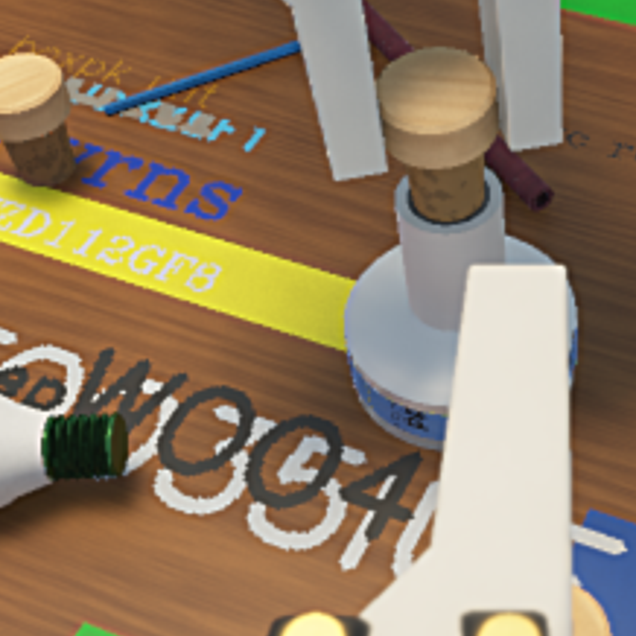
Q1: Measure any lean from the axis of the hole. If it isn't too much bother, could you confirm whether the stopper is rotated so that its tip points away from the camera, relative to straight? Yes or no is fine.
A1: Yes
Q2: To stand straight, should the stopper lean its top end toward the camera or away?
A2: away
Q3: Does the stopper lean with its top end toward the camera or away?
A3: toward
